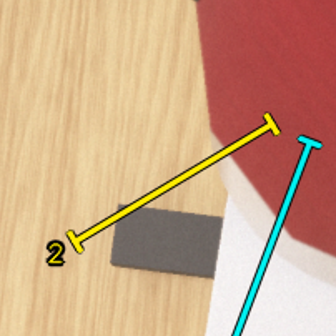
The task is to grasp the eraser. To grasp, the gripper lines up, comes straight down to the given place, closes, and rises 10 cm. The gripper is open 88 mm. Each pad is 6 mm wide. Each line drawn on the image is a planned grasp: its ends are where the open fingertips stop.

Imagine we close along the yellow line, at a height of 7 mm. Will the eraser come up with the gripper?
No.
